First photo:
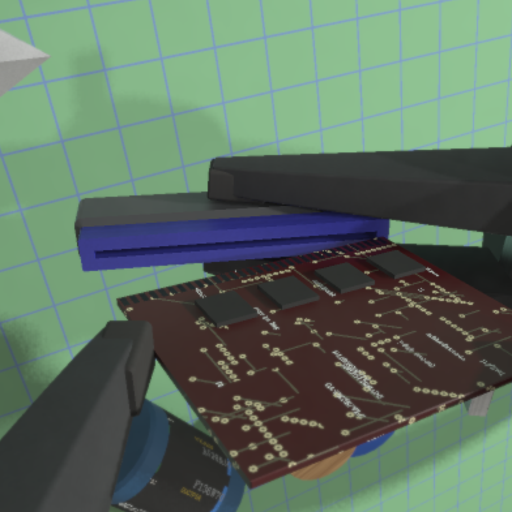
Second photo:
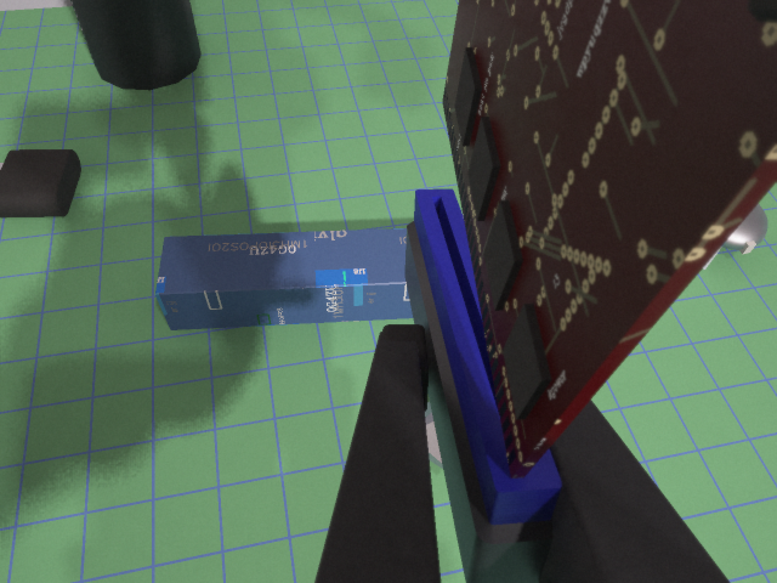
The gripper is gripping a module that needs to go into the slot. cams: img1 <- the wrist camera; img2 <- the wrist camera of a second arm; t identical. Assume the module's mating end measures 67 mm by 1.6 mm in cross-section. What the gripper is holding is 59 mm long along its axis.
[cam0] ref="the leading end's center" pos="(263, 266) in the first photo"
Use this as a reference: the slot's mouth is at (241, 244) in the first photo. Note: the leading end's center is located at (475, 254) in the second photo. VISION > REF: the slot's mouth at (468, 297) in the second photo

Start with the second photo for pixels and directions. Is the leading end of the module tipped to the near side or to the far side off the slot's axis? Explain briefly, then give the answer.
If it were straight, the module would be seen about 56° from end-on
It's seen about 38° from end-on
Its tail end leans 56 - 38 = 18° to the near side, so its leading end points to the far side
So: far side

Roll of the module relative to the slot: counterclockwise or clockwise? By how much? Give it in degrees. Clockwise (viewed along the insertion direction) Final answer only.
0°

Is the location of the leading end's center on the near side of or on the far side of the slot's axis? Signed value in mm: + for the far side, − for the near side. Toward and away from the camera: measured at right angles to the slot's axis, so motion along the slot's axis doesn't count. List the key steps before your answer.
The second photo: leading end at (475, 254), slot at (468, 297)
The first photo: leading end at (263, 266), slot at (241, 244)
Let g be the gap along the axis, d the offset away from the second photo's camera, and s the offset to the right in the second photo
s ≈ 0.2 mm
In the second photo it looks 6.5 mm out along the axis: 0.79 g + 0.62 d = 6.5
In the first photo it looks 3.1 mm across the axis (right is positive): -0.86 d + 0.51 s = 3.1
Solving: g = 11.0 mm, d = -3.5 mm
So: -3.5
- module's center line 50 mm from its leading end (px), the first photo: (405, 381)
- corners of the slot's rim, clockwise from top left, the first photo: (98, 250), (373, 231), (372, 238), (99, 258)
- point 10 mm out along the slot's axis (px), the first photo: (247, 262)
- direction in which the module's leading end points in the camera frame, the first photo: [-0.52, -0.41, 0.75]
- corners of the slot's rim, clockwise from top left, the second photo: (432, 198), (441, 198), (528, 461), (513, 462)
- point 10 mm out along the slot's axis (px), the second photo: (474, 246)
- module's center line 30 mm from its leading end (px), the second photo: (524, 88)
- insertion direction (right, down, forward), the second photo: [-0.02, 0.78, 0.63]
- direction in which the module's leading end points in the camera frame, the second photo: [-0.06, 0.53, 0.84]
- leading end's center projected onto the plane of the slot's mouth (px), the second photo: (467, 310)
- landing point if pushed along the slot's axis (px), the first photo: (255, 246)

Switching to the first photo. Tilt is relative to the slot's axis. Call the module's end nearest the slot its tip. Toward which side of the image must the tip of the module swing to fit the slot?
Right
